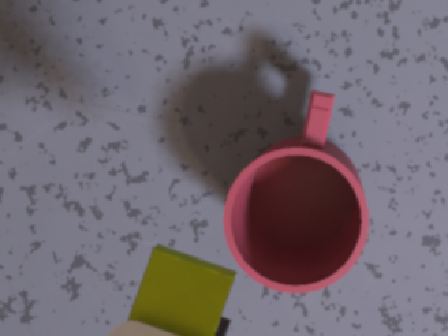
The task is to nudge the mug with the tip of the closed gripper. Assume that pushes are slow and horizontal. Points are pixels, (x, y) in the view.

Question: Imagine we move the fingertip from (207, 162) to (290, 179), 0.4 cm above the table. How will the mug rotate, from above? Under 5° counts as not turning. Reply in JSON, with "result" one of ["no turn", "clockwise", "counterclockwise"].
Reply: {"result": "no turn"}
